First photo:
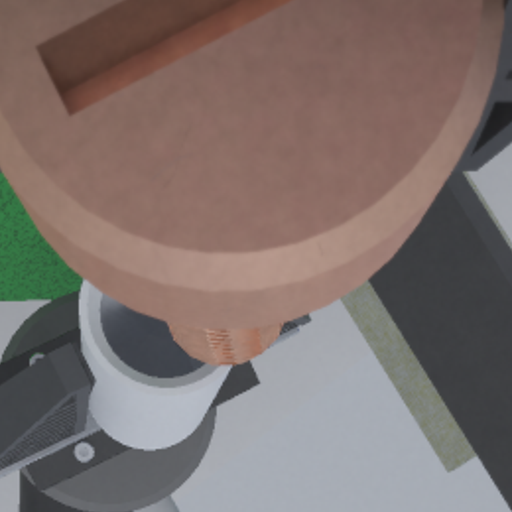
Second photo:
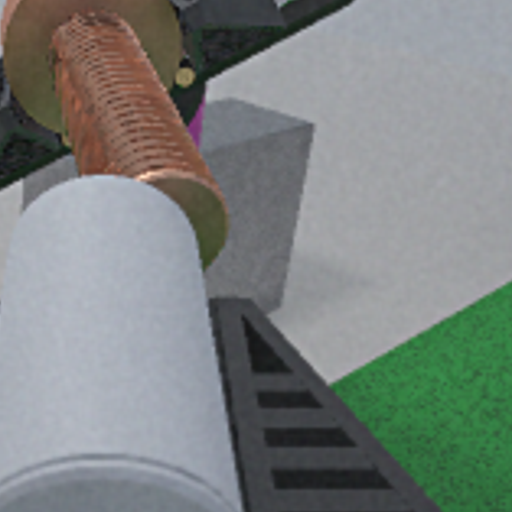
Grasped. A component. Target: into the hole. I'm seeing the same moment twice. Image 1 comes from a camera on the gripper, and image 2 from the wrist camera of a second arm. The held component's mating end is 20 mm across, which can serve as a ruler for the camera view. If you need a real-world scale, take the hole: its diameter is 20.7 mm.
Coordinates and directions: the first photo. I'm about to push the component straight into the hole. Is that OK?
No. Tilt the component's tail end 5.6° to the right and 6.4° away from the viewer, pivoting on its tip. Move the component 8.8 mm to the left and 3.7 mm toward the viewer. Then push it straight in.
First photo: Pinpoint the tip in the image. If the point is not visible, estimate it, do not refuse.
[225, 305]
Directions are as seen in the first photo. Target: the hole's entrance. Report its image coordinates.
[164, 310]
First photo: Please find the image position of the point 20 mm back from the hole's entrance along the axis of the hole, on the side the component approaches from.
[174, 267]
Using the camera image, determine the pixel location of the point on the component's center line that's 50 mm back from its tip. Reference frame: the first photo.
[225, 197]
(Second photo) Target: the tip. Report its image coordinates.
[165, 233]
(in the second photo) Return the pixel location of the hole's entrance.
[103, 260]
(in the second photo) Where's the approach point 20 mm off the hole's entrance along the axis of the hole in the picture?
[103, 195]
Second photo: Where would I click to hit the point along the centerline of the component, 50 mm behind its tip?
[111, 99]
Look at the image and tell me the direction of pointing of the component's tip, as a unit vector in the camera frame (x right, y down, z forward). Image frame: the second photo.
[0.15, 0.59, -0.79]
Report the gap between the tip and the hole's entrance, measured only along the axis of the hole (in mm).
1.4 mm
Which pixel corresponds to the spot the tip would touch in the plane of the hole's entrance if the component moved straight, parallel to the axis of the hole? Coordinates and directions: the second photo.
[166, 239]
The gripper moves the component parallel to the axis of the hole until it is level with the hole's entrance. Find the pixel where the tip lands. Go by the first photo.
[223, 307]
